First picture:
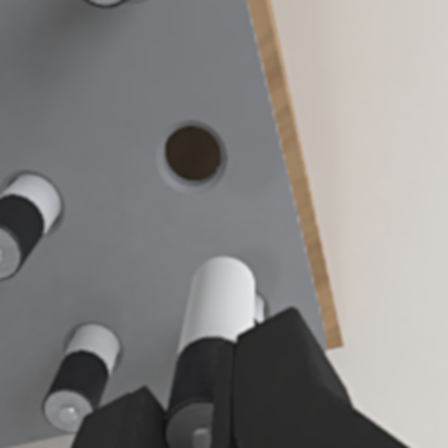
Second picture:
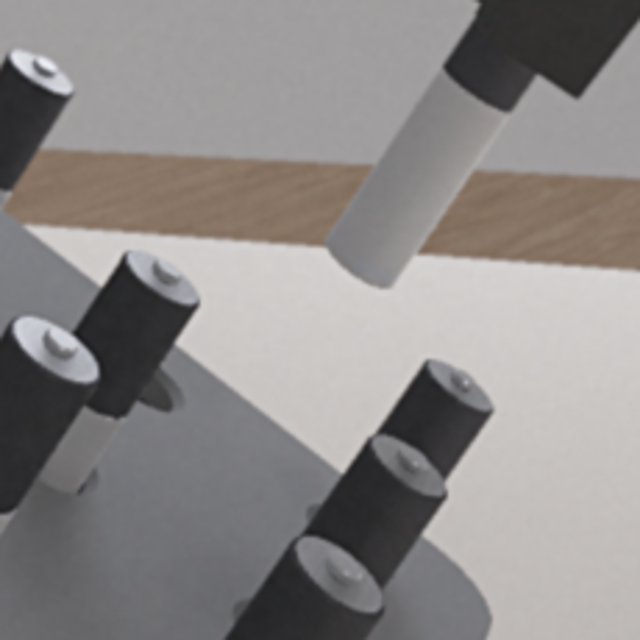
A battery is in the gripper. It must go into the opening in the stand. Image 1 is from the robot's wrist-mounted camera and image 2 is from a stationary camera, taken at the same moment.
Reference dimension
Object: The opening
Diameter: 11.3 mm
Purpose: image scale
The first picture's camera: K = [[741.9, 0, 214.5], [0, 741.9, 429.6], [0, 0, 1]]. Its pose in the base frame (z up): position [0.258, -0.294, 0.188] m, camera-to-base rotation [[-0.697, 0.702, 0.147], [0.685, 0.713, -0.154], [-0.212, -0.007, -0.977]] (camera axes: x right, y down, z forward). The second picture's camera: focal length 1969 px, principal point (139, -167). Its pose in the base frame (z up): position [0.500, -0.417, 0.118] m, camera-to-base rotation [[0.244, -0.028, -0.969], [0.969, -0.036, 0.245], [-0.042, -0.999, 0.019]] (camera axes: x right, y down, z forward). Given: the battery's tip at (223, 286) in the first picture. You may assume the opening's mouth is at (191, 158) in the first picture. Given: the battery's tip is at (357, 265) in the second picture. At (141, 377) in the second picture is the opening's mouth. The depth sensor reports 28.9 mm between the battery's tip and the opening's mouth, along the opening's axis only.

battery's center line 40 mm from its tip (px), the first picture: (208, 418)
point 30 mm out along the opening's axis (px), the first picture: (175, 209)
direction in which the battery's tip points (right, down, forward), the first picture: [0.06, -0.57, 0.82]
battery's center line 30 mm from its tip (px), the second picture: (485, 76)
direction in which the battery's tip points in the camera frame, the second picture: [-0.52, 0.84, 0.17]
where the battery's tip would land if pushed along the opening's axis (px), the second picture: (239, 441)
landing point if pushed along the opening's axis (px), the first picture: (230, 226)

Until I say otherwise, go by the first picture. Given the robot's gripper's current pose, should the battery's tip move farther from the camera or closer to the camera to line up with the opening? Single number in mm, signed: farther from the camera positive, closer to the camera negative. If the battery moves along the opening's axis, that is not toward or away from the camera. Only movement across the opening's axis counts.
-11.4

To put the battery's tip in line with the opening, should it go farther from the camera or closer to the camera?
closer
